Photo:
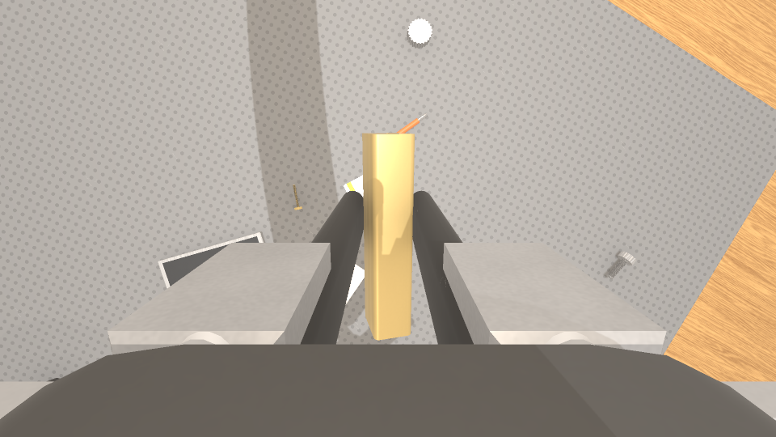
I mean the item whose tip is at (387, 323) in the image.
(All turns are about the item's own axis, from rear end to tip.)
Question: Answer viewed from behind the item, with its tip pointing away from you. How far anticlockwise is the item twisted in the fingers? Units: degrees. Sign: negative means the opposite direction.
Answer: 15
